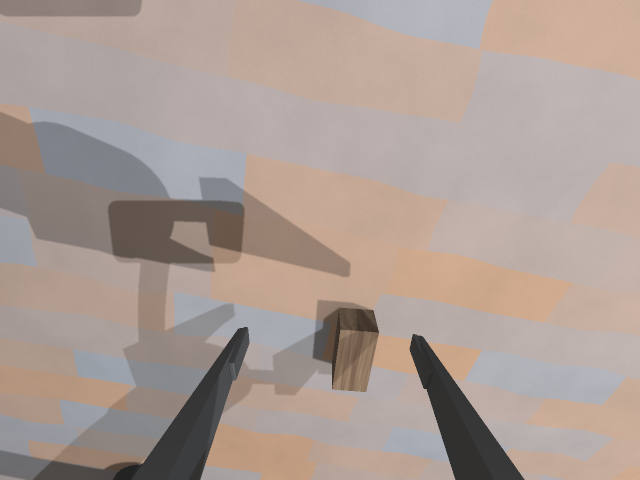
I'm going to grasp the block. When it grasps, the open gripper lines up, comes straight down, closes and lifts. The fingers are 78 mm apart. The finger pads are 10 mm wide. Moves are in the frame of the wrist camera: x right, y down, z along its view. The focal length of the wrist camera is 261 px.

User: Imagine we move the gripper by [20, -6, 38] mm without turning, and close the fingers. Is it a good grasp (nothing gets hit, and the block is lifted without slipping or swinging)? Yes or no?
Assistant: No
